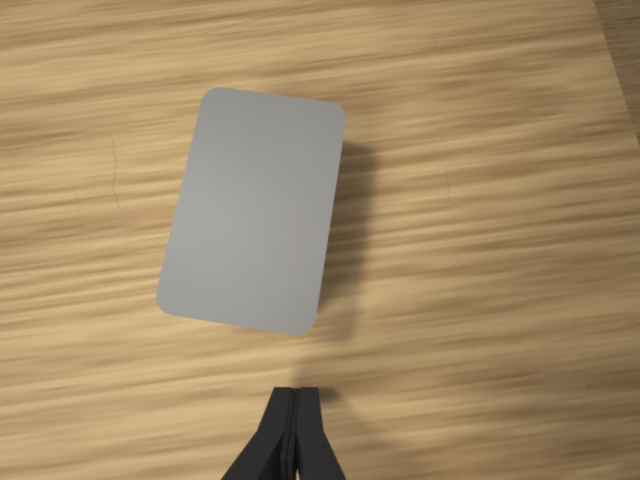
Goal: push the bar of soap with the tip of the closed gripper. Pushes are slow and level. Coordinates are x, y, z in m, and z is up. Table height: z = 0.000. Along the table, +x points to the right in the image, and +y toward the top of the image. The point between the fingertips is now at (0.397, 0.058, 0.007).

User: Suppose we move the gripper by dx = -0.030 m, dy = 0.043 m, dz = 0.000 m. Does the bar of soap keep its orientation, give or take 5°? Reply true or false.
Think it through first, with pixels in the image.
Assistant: The push goes from (296, 404) to (223, 286).
In the image, it goes mostly up.
The center of mass is at (262, 211). Projected to the push's height, it's at (265, 214).
The push's line passes left of the center of mass.
Pushing up, left of the center of mass, turns it clockwise.
Answer: false
